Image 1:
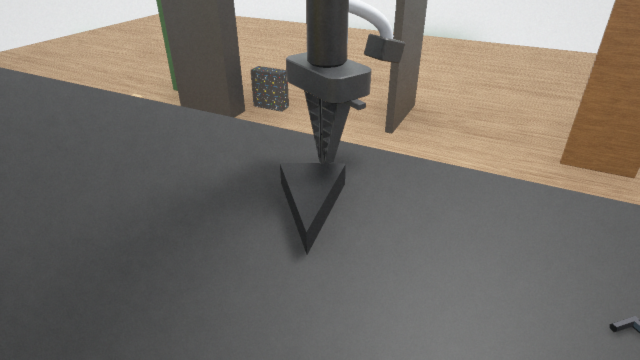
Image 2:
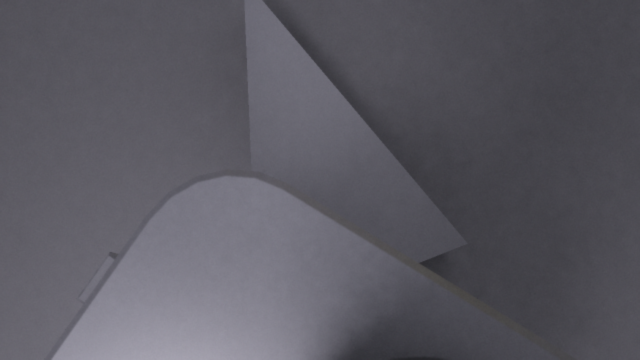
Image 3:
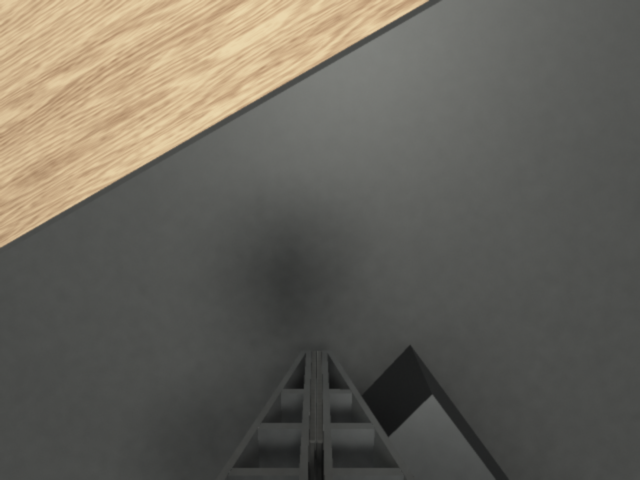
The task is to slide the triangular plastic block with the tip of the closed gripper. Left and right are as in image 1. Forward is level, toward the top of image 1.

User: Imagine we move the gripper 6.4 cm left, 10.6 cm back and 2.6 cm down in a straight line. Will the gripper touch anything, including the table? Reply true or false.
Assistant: true
